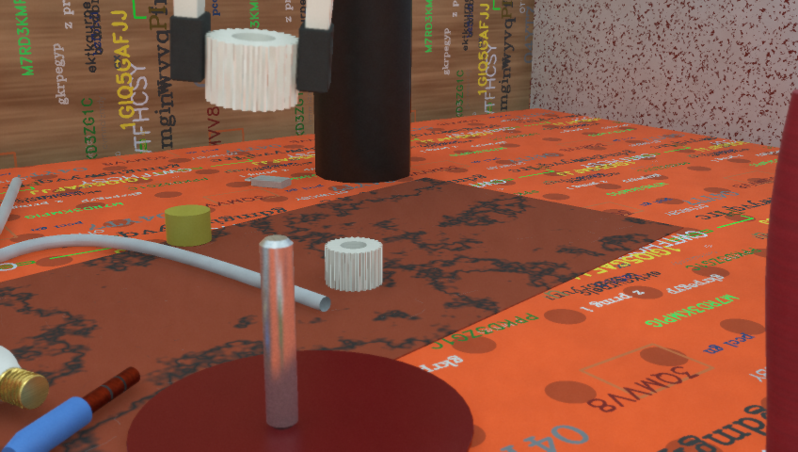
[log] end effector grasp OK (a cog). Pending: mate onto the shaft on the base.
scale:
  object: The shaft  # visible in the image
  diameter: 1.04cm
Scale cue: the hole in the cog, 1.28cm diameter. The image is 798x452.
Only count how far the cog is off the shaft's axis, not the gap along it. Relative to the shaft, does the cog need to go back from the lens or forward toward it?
Forward toward the lens, 8 mm.

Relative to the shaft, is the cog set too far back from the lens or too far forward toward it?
Too far back from the lens, 8 mm.
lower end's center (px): [251, 99]

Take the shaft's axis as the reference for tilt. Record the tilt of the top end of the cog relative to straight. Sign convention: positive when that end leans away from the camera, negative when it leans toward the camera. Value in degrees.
-7°

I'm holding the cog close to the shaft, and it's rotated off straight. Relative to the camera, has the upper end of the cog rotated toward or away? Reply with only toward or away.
toward
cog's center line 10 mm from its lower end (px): [252, 66]
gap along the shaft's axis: 41 mm
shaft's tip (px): [275, 238]
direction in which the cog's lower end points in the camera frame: [-0.09, 0.92, 0.37]
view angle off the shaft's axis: 74 degrees
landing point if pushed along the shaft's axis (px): [257, 231]
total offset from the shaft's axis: 10 mm
